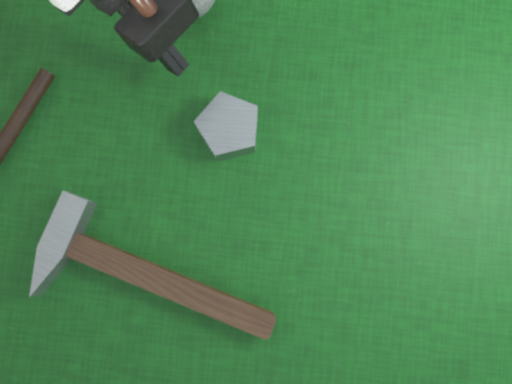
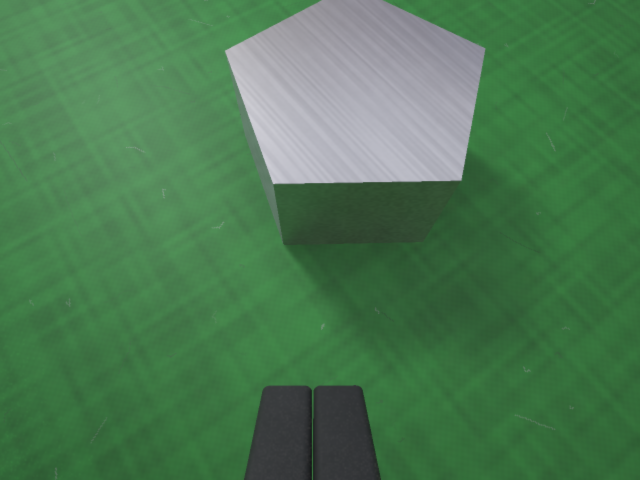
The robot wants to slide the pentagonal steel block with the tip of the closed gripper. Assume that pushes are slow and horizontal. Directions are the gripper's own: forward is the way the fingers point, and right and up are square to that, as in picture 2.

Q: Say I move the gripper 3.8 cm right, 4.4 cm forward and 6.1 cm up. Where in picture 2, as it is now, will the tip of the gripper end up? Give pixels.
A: [466, 101]

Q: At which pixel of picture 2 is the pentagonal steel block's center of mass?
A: [352, 127]

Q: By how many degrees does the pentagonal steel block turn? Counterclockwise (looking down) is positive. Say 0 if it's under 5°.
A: 41
